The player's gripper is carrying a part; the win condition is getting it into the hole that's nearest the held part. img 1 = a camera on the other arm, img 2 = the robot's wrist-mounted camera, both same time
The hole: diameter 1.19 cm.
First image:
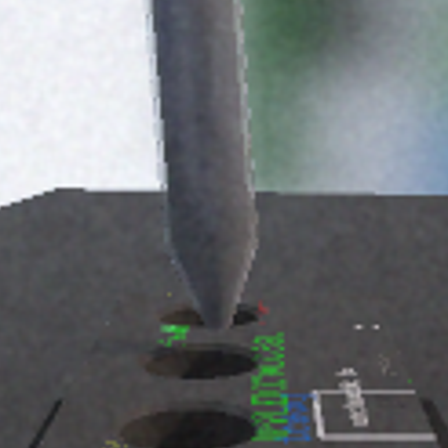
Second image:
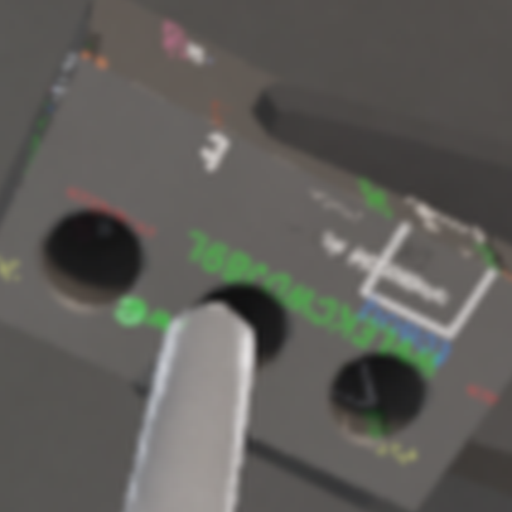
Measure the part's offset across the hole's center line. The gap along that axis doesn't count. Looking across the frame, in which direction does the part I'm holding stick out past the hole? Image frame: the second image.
To the left.

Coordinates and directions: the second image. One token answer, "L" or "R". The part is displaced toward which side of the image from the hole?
L

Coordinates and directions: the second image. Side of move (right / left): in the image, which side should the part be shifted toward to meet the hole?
Right

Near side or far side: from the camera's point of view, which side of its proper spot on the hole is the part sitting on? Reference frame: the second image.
Near side

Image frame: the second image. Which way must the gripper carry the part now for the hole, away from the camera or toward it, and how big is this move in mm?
Away from the camera, 3.7 mm.

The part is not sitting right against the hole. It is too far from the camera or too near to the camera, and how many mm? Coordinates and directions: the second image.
Too near to the camera, by 3.7 mm.

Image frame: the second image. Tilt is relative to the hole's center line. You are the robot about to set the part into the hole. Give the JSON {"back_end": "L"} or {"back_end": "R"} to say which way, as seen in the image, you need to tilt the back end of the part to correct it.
{"back_end": "R"}

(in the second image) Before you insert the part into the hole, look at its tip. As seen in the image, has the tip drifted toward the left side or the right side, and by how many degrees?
The right side, 6 degrees

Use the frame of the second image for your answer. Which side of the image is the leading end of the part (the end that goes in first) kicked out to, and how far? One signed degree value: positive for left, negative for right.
-6°
